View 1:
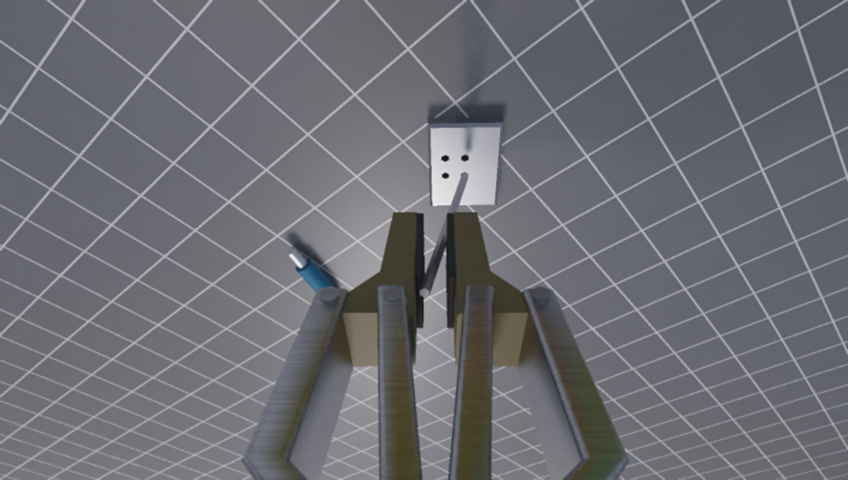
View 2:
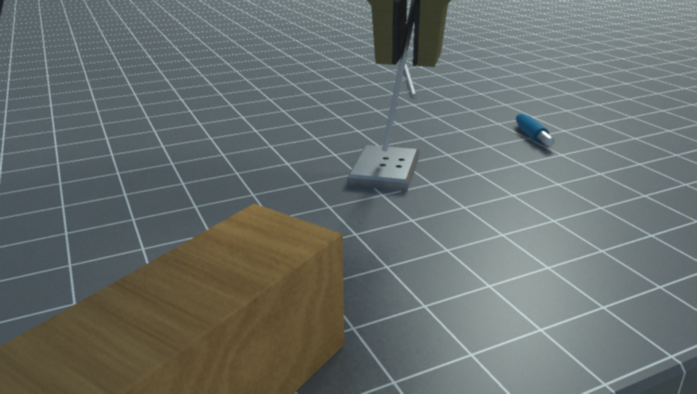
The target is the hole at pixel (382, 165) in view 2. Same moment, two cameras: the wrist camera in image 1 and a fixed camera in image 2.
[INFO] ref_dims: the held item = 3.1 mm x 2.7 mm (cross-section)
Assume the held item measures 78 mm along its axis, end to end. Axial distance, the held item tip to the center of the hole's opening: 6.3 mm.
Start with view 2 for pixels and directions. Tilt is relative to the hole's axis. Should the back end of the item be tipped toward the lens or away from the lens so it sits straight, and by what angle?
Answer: Away from the lens, 14°
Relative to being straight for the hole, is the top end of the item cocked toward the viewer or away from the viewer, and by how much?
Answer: Toward the viewer, 14°
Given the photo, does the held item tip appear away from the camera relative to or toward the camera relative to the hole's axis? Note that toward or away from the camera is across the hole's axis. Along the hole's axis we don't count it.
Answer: away
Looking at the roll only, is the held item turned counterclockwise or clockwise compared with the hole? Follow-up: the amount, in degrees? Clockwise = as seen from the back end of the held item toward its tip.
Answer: Can't tell exactly from this view: somewhere between 30° clockwise and 6° counterclockwise. A closer look or another angle would help.
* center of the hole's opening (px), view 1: (465, 158)
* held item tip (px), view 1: (465, 175)
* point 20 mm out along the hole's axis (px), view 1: (467, 188)
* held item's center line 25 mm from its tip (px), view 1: (455, 203)
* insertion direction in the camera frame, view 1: [0.00, -0.68, 0.73]
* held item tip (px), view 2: (384, 150)
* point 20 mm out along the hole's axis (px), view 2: (383, 126)
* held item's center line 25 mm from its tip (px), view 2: (393, 106)
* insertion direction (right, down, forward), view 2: [0.01, 0.89, 0.45]
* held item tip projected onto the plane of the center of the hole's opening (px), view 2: (384, 161)
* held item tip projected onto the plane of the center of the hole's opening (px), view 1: (464, 166)
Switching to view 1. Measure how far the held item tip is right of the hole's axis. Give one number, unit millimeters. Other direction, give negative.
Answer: -0.4
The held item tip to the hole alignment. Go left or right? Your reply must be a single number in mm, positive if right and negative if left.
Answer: 0.4
